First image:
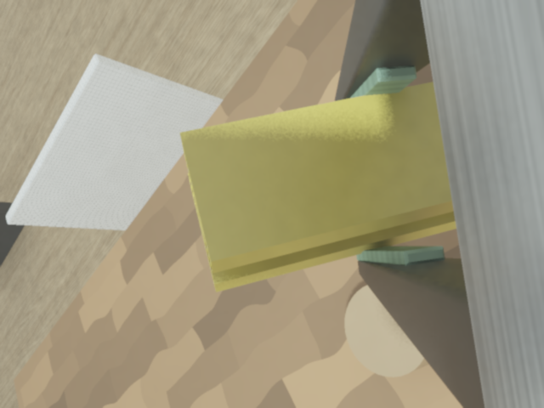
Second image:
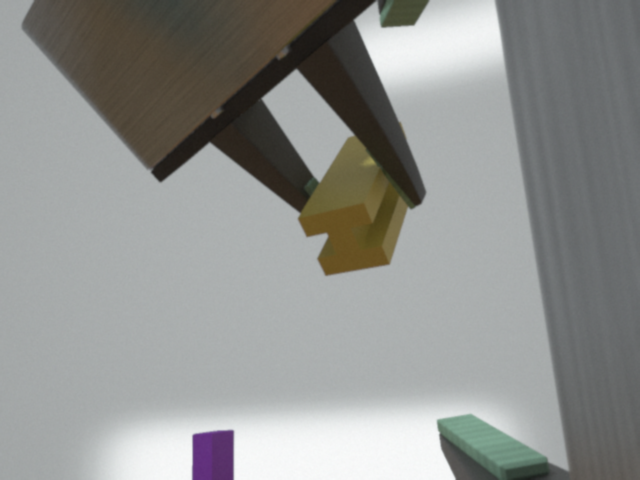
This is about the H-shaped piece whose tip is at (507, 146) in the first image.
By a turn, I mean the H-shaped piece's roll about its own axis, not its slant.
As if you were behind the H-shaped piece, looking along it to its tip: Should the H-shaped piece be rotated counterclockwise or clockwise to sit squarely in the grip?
clockwise
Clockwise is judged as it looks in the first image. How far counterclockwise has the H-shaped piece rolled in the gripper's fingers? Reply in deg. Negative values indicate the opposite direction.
17
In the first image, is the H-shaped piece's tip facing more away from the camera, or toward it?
away
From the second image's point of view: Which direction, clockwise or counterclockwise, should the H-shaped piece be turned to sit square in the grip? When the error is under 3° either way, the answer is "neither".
counterclockwise
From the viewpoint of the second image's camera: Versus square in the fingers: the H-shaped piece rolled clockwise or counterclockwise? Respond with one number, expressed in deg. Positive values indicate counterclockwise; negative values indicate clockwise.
-17
